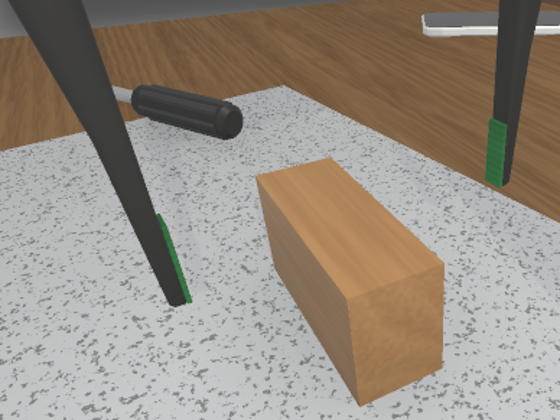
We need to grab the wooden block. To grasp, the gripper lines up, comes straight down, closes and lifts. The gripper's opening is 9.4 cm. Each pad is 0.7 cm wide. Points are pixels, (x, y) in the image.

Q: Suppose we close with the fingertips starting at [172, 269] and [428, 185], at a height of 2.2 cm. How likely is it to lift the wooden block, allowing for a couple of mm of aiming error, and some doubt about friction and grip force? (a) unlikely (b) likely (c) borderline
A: b
